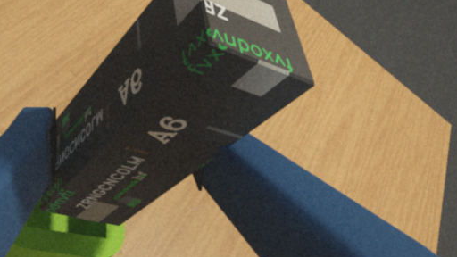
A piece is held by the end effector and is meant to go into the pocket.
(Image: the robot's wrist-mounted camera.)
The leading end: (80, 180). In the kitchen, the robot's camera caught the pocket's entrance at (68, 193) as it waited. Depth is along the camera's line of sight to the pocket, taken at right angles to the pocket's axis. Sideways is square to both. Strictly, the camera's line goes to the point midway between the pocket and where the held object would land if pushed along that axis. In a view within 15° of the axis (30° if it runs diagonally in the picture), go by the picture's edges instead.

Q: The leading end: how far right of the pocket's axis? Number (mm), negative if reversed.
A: 0
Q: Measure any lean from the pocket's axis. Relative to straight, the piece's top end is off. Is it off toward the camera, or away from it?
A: away
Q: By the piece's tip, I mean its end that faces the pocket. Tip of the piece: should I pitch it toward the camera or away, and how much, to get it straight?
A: Away, 2°
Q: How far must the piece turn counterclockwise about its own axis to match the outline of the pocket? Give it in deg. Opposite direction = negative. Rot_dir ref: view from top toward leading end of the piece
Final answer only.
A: 0
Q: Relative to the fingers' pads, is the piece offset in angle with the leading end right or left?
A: Left
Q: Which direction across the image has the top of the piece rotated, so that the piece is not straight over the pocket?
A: Right
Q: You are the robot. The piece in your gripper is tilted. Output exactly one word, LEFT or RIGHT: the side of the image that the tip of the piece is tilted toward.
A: LEFT
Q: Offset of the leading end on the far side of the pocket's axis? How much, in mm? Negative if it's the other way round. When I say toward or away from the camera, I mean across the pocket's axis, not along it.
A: 0
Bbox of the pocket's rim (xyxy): [26, 150, 106, 238]
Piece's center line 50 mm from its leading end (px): (171, 93)
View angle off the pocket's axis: 33 degrees
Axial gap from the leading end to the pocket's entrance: 10 mm
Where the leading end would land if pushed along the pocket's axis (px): (68, 193)
